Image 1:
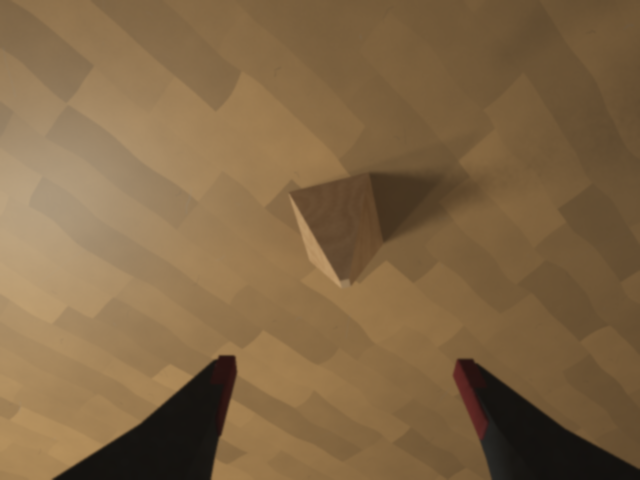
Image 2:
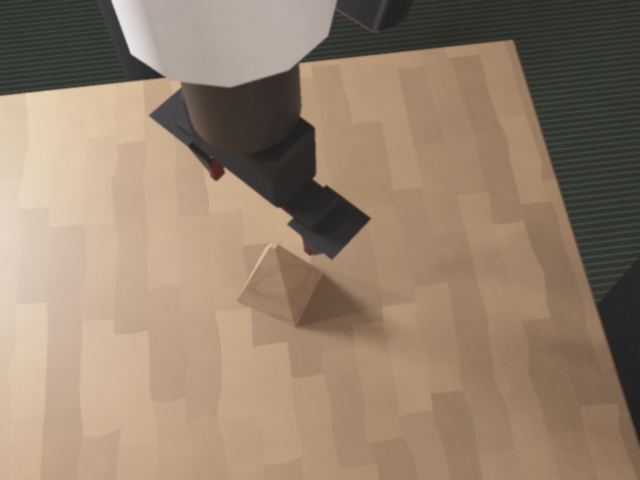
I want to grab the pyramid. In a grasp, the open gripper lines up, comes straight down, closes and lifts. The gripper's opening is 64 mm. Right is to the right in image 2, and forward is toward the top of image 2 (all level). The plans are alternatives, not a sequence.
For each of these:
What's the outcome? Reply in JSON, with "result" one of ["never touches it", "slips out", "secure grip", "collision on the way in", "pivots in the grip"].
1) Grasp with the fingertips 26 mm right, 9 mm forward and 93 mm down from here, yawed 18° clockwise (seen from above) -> {"result": "slips out"}
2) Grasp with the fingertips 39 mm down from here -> {"result": "never touches it"}
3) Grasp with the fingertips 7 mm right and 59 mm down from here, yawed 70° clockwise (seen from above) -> {"result": "secure grip"}
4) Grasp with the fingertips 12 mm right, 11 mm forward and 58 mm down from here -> {"result": "never touches it"}
